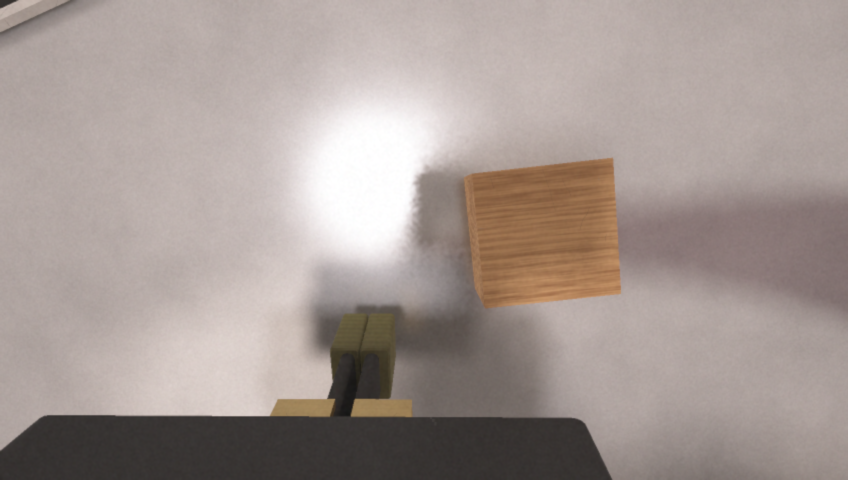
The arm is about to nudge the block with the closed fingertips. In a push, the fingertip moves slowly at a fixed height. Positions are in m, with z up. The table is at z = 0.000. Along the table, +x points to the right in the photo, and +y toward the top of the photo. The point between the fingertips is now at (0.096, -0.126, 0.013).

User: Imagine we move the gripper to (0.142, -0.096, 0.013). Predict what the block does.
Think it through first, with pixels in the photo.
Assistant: The push goes from (370, 336) to (499, 254).
In the photo, it goes mostly right.
The center of mass is at (535, 230).
The push's line passes through the center of mass.
Pushing right, through the center of mass, slides it with almost no turn.
Answer: It slides along with almost no turn.

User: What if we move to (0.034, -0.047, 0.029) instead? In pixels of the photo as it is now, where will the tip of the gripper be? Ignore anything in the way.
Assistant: (155, 103)

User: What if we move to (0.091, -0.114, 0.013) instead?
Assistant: (357, 303)

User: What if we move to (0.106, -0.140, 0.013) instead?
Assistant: (399, 372)
